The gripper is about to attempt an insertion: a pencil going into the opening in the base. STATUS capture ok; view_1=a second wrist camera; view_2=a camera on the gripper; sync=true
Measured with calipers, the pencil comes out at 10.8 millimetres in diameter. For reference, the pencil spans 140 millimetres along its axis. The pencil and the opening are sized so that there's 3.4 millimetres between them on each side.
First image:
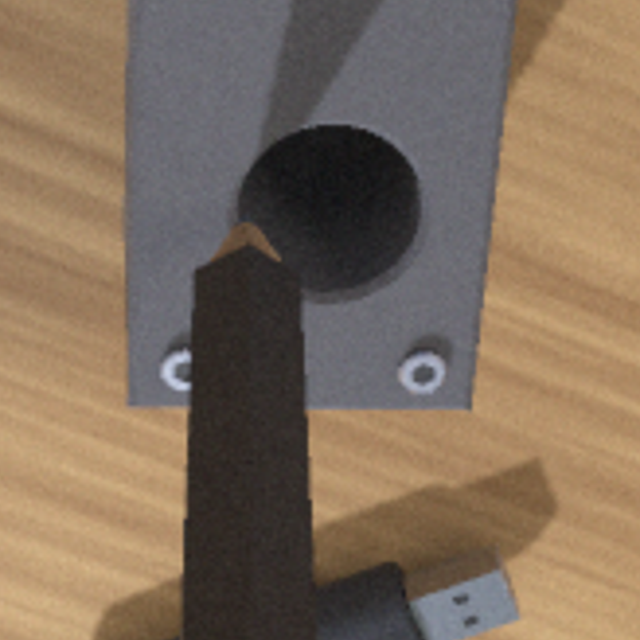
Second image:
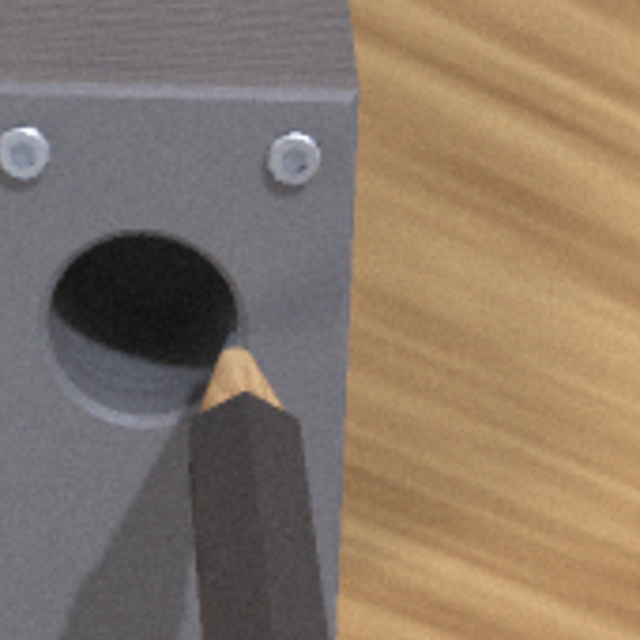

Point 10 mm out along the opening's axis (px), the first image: [338, 266]
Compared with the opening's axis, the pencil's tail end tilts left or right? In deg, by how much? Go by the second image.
3° right
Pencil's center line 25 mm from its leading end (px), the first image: [245, 335]
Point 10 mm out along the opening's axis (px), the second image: [141, 380]
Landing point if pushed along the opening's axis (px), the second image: [232, 332]
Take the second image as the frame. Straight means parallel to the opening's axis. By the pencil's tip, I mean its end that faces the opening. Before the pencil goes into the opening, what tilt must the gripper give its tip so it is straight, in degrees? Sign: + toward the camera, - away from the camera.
-5°
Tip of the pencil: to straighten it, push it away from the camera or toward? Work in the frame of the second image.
Away
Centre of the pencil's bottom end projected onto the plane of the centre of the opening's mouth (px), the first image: [244, 213]
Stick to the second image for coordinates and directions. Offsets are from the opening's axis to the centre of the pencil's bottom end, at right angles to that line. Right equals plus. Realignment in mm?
-8.1 mm
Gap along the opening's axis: 1.3 mm
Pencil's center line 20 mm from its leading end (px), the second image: [245, 459]
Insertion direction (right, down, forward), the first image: [-0.04, -0.63, 0.78]
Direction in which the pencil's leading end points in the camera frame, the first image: [0.01, -0.56, 0.83]
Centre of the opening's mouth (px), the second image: [143, 331]
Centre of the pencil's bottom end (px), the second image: [232, 338]
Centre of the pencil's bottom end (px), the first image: [245, 220]
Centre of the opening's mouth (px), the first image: [330, 214]
